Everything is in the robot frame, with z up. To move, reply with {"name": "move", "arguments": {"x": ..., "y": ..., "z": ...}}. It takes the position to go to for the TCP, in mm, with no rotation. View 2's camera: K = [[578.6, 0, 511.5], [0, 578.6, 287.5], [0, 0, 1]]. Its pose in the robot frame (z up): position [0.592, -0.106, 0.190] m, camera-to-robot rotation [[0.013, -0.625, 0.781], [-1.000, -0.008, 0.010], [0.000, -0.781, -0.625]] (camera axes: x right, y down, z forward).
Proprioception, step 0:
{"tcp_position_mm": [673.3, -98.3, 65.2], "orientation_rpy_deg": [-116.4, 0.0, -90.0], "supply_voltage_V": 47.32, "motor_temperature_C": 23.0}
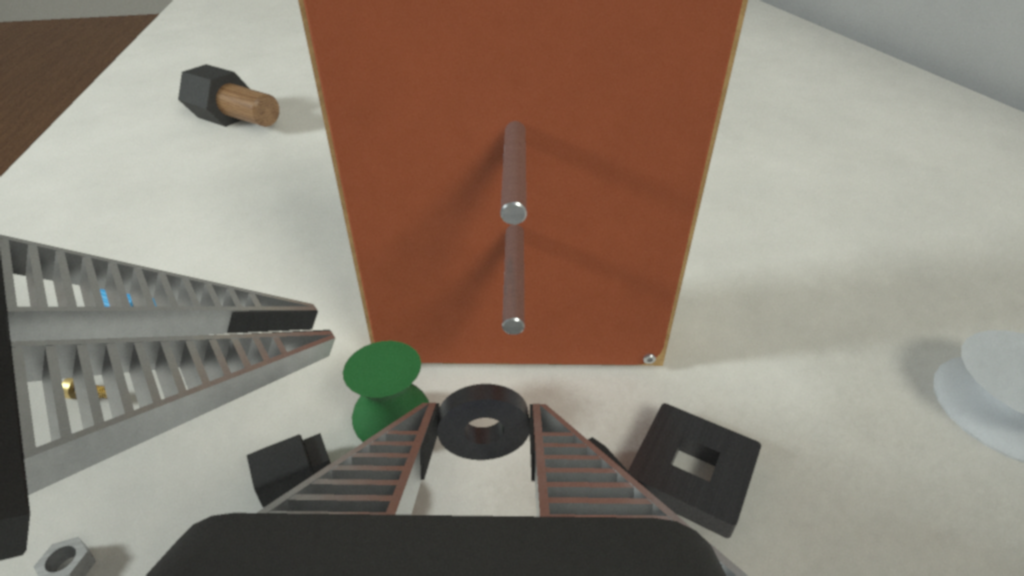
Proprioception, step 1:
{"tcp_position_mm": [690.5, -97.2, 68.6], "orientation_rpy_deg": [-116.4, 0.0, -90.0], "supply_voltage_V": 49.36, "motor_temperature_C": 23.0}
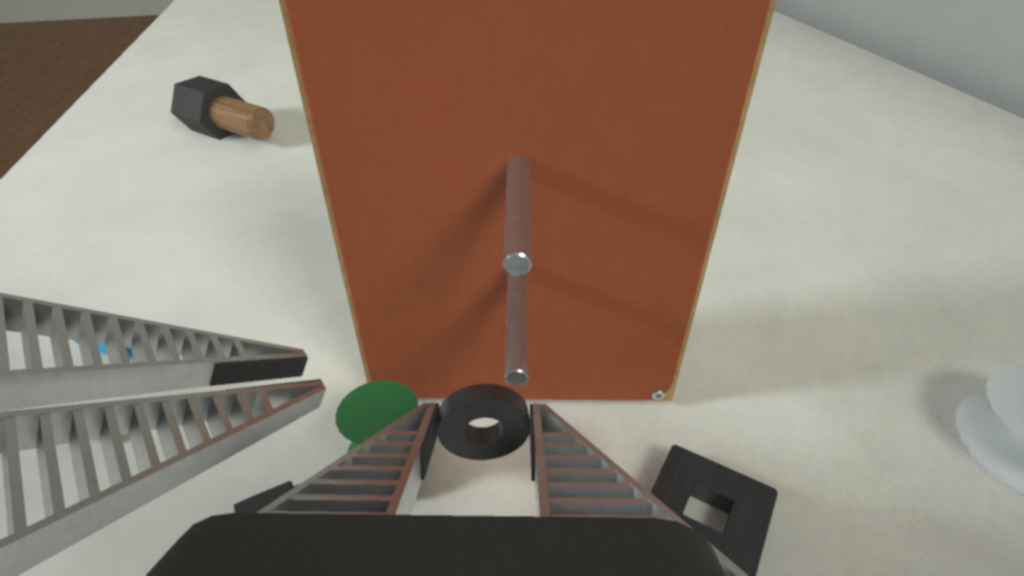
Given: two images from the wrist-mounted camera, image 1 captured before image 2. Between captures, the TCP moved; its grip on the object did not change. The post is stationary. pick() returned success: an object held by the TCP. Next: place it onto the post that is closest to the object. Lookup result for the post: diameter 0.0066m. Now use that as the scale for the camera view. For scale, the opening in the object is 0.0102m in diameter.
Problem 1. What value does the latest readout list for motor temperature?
23.0 C
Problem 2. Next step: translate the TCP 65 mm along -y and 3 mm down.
{"name": "move", "arguments": {"x": 690.5, "y": -162.2, "z": 65.6}}
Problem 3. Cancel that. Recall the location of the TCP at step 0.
[673.3, -98.3, 65.2]
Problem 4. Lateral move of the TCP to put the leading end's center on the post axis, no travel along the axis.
{"name": "move", "arguments": {"x": 690.5, "y": -105.8, "z": 70.4}}
